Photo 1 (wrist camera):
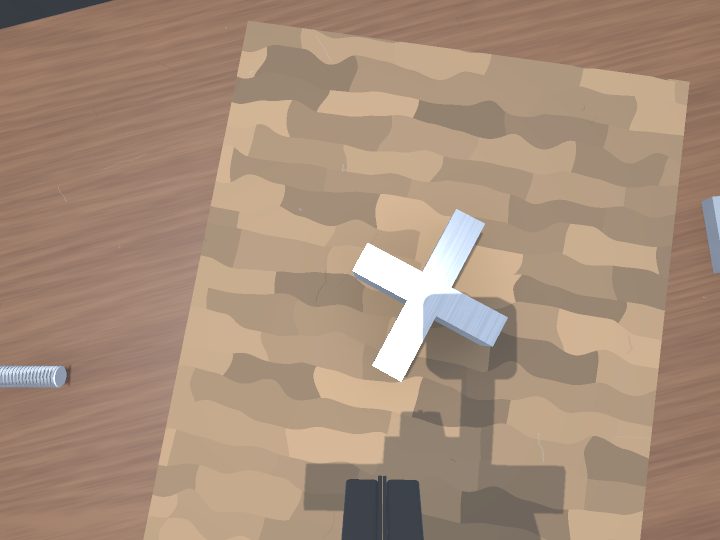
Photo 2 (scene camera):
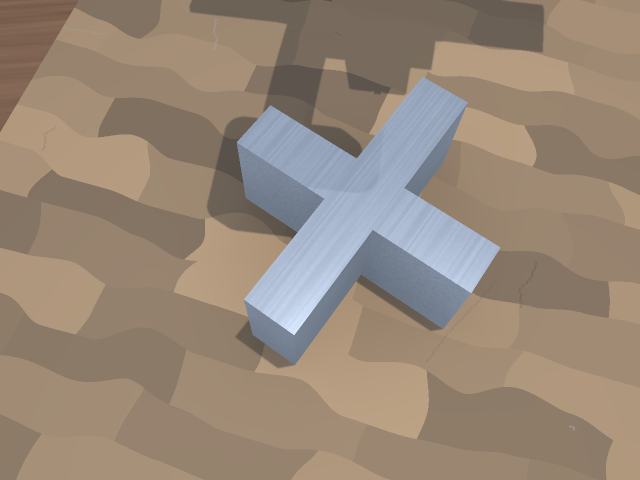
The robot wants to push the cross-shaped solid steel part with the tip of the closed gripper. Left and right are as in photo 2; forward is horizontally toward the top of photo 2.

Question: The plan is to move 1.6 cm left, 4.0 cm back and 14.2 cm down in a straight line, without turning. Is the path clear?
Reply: No
